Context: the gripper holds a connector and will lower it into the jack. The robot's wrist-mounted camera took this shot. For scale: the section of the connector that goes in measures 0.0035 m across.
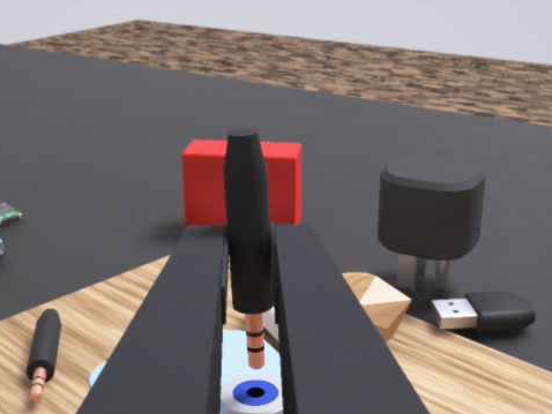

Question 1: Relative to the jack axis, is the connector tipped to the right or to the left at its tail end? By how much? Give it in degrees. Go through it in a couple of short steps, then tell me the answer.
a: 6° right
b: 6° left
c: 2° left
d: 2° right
Bottom at (256, 366)
30 mm back along its center line: (248, 229)
If it were straight, that would be at (254, 230)
The difference has a component of 5.8 px to the left
At about 5.29 px/mm, that's 5.8 / 5.29 = 1.1 mm
Its tail end leans asin(1.1 / 30) = 2° that way, so its bottom points to the right
Final answer: c
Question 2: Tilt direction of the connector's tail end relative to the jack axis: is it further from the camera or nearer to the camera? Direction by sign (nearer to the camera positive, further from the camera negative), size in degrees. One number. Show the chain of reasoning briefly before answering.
Bottom at (256, 366)
30 mm back along its center line: (248, 229)
If it were straight, that would be at (254, 230)
The difference has a component of 0.8 px further from the camera
At about 2.03 px/mm, that's 0.8 / 2.03 = 0.4 mm
Its tail end leans asin(0.4 / 30) = 1° that way, so its bottom points nearer to the camera
Final answer: -1
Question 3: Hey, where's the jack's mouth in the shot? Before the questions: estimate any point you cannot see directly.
(255, 392)
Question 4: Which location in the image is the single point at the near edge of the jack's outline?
(255, 397)
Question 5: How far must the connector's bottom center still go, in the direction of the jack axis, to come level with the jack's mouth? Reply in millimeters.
6.0 mm
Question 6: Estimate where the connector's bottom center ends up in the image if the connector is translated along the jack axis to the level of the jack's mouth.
(257, 391)
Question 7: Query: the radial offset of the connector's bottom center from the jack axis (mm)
0.6
